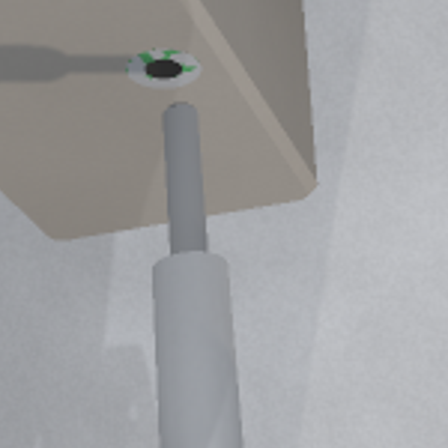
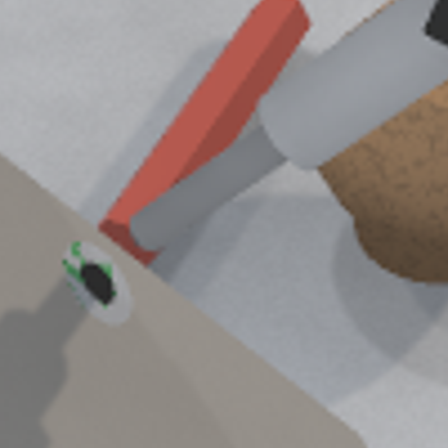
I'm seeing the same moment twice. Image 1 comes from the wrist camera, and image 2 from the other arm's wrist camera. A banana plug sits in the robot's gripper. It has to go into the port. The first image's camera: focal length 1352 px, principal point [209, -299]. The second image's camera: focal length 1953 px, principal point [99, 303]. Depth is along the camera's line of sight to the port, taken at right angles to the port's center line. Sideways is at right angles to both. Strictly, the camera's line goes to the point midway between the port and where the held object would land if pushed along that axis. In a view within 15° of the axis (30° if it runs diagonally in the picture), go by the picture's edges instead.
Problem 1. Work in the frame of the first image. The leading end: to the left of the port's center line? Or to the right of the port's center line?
right
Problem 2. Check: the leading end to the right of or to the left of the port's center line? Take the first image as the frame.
right
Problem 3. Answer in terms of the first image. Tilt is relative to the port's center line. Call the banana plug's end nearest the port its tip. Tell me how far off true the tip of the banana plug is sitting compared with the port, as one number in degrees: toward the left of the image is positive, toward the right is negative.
3°
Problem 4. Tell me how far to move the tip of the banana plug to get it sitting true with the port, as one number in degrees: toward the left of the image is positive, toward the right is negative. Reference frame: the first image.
-3°
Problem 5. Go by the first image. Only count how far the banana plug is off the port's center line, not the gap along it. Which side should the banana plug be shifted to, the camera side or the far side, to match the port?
The far side, 1.0 mm.
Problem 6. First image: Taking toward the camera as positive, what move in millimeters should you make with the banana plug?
-1.0 mm
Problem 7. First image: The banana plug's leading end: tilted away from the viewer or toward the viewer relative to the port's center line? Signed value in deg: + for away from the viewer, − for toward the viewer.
0
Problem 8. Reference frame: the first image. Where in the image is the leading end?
[179, 108]
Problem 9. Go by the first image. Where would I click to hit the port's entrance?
[163, 68]
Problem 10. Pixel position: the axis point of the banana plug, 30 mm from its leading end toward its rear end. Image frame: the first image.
[197, 390]
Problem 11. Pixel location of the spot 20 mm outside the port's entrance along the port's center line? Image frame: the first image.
[162, 238]
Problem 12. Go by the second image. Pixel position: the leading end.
[139, 236]
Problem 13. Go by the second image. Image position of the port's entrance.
[98, 283]
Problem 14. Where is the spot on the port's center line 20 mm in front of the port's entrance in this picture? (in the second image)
[256, 175]
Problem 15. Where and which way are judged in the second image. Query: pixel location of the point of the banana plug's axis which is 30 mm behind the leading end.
[396, 57]
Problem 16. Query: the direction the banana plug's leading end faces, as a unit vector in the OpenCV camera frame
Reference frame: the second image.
[-0.71, 0.49, 0.50]
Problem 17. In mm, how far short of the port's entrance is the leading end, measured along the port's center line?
5.6 mm
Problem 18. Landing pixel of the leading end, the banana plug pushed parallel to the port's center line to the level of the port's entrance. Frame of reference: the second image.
[97, 265]
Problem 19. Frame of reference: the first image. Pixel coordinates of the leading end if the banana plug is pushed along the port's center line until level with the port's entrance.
[179, 64]
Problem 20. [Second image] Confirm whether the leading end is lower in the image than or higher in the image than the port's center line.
higher
